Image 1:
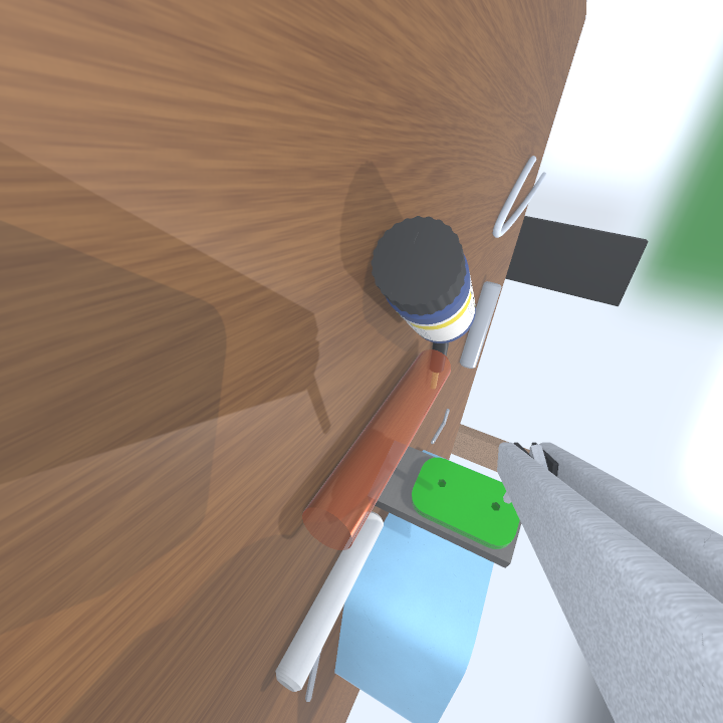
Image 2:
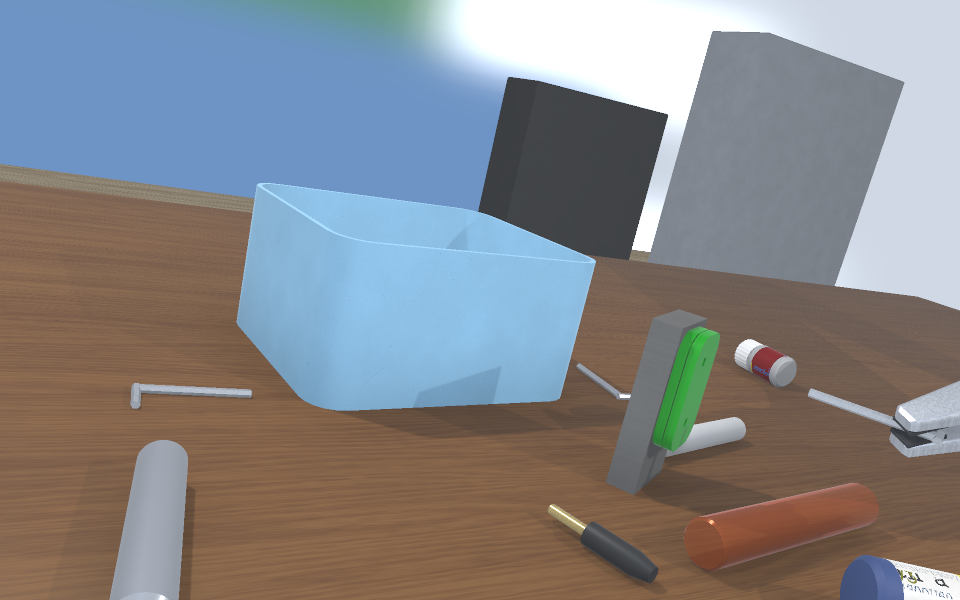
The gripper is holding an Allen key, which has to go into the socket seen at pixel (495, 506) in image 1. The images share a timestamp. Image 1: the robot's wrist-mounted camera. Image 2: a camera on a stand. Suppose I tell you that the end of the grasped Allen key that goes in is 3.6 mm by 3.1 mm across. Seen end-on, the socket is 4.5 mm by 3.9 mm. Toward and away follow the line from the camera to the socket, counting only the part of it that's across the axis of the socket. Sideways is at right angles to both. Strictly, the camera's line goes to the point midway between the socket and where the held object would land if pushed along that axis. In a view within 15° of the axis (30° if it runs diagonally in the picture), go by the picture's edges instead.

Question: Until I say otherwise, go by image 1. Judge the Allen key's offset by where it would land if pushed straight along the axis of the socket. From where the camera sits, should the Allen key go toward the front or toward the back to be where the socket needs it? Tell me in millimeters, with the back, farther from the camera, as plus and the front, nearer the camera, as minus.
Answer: +9 mm

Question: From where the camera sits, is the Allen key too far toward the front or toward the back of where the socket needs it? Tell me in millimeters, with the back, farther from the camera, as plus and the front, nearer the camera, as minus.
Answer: -9 mm

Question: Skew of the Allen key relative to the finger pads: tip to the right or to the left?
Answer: right

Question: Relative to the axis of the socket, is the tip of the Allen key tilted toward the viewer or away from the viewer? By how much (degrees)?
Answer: 0°

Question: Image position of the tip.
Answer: (507, 499)

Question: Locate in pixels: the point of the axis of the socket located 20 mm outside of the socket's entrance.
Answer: (503, 492)

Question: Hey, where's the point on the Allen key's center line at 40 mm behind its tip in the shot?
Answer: (532, 459)

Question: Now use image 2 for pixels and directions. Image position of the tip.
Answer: (809, 392)

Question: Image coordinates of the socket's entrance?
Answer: (703, 362)

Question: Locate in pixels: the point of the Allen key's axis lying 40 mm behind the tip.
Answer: (921, 432)

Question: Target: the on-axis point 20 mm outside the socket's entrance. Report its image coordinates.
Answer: (752, 379)

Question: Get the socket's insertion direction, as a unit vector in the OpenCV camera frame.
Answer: [-0.82, -0.31, 0.49]

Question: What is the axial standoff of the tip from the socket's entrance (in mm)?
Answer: 40 mm

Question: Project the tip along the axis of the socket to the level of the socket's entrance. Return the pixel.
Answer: (710, 357)

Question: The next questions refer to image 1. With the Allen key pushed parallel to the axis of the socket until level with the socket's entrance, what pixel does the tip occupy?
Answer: (490, 525)
